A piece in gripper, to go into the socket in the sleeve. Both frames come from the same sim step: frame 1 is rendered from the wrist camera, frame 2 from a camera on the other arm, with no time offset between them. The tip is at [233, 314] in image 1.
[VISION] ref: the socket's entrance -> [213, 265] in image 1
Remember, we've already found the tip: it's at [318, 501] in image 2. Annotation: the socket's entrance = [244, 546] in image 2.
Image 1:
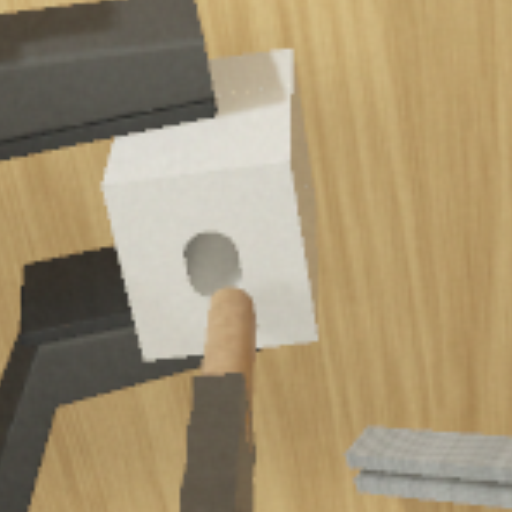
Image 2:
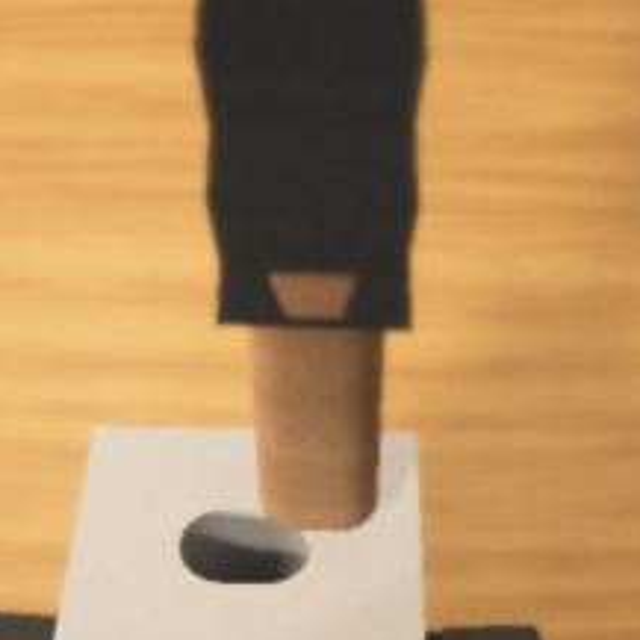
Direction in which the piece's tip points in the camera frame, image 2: [0.00, 0.79, 0.61]
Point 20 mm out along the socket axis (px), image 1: [198, 399]
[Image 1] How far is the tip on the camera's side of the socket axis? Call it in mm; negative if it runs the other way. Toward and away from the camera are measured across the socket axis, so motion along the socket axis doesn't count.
-3.5
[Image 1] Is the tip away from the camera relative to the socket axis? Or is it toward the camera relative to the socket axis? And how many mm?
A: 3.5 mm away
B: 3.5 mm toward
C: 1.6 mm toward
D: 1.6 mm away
A
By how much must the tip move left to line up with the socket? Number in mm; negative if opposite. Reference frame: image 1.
+2.2
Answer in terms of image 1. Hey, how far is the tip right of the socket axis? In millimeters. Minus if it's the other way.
+2.2
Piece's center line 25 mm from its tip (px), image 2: [314, 105]
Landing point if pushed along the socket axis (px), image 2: [318, 528]
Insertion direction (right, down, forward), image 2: [0.00, 0.79, 0.61]
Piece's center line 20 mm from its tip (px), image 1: [222, 455]
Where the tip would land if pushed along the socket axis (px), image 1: [234, 300]
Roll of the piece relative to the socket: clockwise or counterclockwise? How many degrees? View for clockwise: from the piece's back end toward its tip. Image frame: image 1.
Clockwise, 2 deg
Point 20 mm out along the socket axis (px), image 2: [220, 269]
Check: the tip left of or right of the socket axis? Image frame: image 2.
Right
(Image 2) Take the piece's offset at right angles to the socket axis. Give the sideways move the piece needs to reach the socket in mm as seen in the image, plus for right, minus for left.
-4.1 mm
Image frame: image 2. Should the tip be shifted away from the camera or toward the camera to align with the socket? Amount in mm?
Toward, 1.0 mm
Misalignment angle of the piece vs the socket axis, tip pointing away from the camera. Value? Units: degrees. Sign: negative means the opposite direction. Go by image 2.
0
